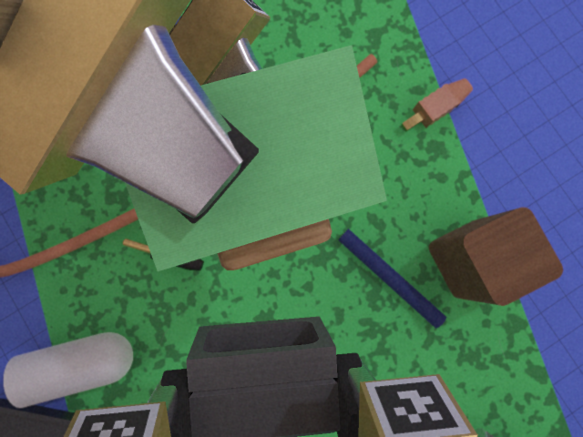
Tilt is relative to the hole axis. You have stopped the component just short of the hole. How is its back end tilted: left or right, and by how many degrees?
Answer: Left, 12.6°

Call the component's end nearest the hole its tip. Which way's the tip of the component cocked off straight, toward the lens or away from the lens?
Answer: Away

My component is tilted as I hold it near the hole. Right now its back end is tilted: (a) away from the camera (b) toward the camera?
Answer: b

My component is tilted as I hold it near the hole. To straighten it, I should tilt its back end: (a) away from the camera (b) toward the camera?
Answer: a

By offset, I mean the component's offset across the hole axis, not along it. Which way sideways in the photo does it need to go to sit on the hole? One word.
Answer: left

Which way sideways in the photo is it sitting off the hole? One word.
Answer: right

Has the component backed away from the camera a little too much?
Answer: No

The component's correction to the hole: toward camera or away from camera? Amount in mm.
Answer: Away from camera, 1.6 mm.

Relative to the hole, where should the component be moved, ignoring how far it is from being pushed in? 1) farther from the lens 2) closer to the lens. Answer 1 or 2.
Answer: 1
